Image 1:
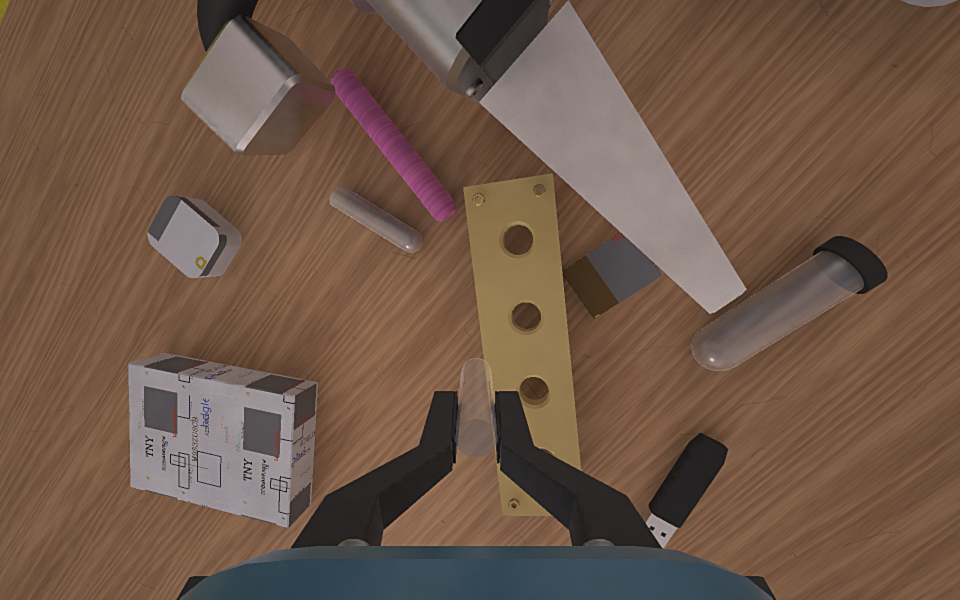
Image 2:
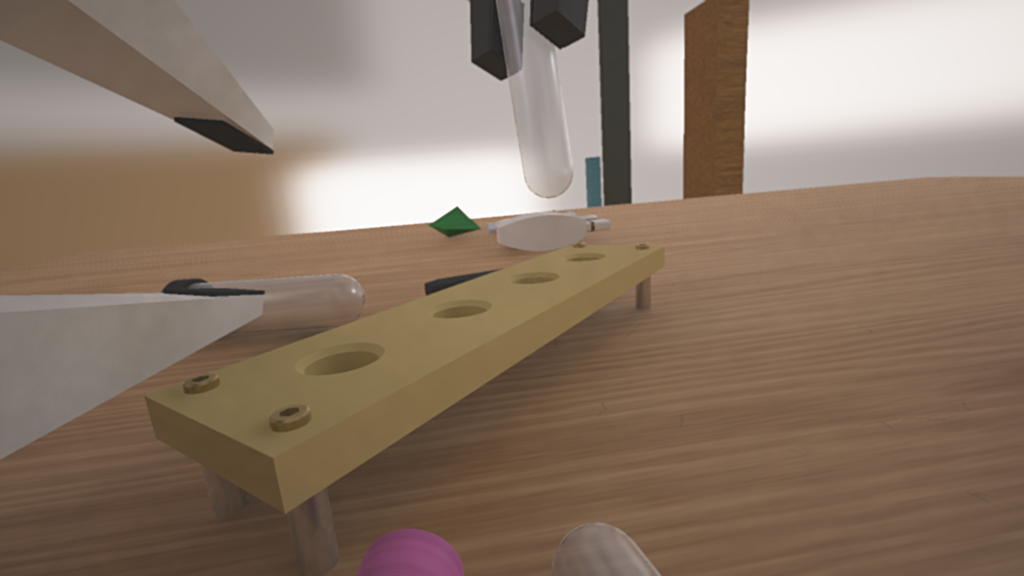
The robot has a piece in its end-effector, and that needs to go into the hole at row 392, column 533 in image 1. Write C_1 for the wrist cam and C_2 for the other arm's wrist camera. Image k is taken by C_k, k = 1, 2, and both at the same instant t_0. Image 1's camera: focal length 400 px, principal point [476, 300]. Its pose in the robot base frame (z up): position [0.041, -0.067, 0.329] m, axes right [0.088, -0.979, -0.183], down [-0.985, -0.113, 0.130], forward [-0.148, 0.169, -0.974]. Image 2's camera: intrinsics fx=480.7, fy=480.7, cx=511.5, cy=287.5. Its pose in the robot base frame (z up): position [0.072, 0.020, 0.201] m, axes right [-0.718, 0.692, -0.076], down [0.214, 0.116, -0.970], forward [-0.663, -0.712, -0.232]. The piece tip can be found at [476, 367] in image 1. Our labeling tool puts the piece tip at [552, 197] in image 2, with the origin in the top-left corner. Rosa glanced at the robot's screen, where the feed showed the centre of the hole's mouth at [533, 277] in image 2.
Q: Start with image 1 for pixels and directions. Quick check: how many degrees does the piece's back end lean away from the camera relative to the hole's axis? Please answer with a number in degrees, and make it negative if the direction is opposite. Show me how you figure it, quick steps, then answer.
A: If it were straight, the piece would be seen about 20° from end-on
It's seen about 22° from end-on
Its back end leans 22 - 20 = 2° away from the camera, so its tip points toward the camera
Final answer: +2

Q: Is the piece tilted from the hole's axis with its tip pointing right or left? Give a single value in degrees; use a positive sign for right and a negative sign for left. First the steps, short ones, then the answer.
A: Tip at [476, 367]
30 mm back along its center line: [476, 408]
If it were straight, that would be at [456, 399]
The difference has a component of 21.7 px right
At about 3.64 px/mm, that's 21.7 / 3.64 = 6.0 mm
Its back end leans asin(6.0 / 30) = 12° that way, so its tip points left
Final answer: -12

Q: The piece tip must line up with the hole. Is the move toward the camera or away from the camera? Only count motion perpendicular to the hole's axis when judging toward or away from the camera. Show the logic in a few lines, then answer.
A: Image 1: tip at [476, 367], hole at [533, 392]
Image 2: tip at [552, 197], hole at [533, 277]
Let g be the gap along the axis, d the offset away from image 1's camera, and s the offset to the right in image 1
s ≈ -22.9 mm
In image 1 it looks -5.2 mm out along the axis: 0.35 g + 0.92 d + 0.19 s = -5.2
In image 2 it looks 16.1 mm out along the axis: 0.98 g + 0.12 d + 0.18 s = 16.1
Solving: g = 21.8 mm, d = -9.2 mm
Final answer: away

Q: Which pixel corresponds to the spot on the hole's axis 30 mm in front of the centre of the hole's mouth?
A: [529, 424]

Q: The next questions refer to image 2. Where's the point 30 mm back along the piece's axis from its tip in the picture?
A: [529, 48]

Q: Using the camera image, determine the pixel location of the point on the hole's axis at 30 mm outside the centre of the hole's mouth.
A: [525, 160]

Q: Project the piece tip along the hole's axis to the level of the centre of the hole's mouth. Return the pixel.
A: [557, 300]

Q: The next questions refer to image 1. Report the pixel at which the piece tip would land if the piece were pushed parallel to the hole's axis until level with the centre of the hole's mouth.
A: [486, 351]

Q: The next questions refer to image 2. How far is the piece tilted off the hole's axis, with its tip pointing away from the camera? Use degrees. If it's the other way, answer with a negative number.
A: -10

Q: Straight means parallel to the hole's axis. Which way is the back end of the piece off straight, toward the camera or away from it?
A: Away from the camera, by 10°.
